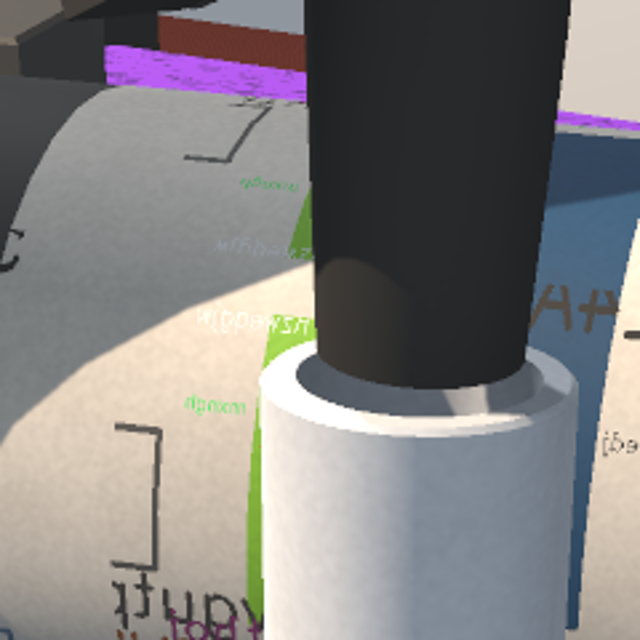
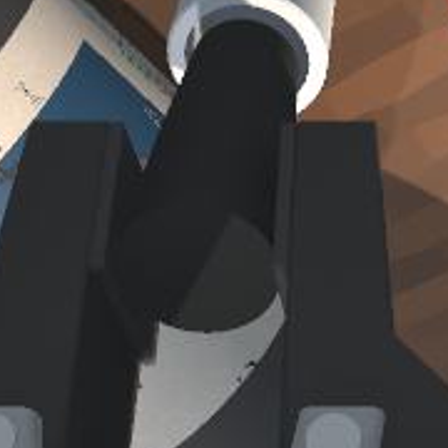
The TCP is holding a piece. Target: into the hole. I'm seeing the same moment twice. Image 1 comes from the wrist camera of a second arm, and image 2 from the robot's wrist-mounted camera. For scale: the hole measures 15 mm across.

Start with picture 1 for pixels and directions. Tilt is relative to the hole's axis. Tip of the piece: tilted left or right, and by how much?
Left by 2°
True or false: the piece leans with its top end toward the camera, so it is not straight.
True
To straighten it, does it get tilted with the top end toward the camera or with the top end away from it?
Top away
